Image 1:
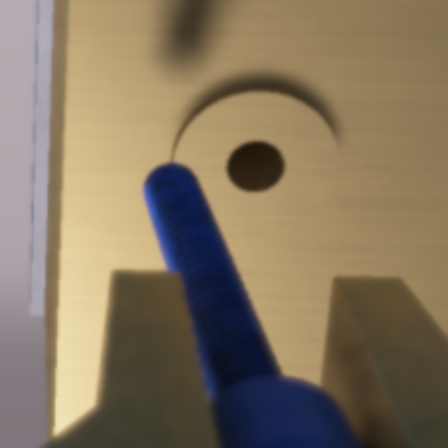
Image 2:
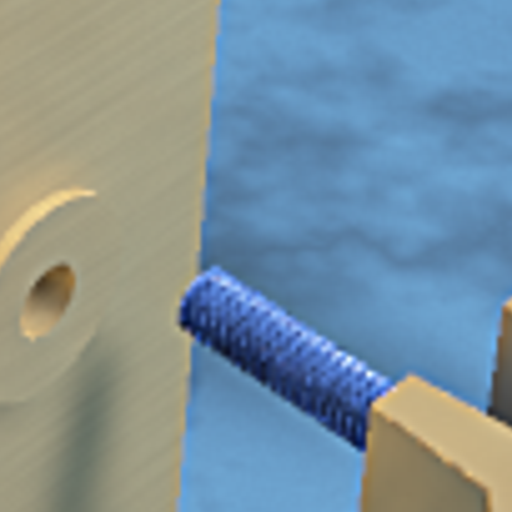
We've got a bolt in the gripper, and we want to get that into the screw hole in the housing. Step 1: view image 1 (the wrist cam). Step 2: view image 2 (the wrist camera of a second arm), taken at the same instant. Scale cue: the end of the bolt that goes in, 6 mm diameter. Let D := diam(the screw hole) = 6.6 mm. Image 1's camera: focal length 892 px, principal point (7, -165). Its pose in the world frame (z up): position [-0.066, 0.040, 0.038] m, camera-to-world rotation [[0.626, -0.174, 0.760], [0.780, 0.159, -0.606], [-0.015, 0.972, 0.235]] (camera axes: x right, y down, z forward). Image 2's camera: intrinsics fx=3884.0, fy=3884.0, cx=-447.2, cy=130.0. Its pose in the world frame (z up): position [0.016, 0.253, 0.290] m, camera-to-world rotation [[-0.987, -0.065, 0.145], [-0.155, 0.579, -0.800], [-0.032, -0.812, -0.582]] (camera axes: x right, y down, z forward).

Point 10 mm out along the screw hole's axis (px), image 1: (280, 225)
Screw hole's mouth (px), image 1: (255, 166)
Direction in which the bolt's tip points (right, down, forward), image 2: [-0.65, -0.48, 0.59]
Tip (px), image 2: (200, 298)
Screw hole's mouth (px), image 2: (48, 300)
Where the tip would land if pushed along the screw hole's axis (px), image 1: (160, 148)
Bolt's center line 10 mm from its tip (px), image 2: (294, 362)
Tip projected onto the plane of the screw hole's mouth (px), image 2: (132, 261)
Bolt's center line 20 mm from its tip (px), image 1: (222, 323)
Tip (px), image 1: (170, 187)
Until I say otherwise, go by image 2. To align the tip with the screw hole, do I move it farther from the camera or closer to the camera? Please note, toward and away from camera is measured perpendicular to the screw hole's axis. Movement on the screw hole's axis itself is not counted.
Closer
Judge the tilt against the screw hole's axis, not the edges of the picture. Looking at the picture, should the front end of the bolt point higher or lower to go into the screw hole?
lower
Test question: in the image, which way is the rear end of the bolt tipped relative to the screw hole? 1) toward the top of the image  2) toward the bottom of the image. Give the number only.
2
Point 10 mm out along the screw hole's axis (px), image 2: (145, 355)
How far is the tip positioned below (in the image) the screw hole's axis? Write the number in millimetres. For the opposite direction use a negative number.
-6.1
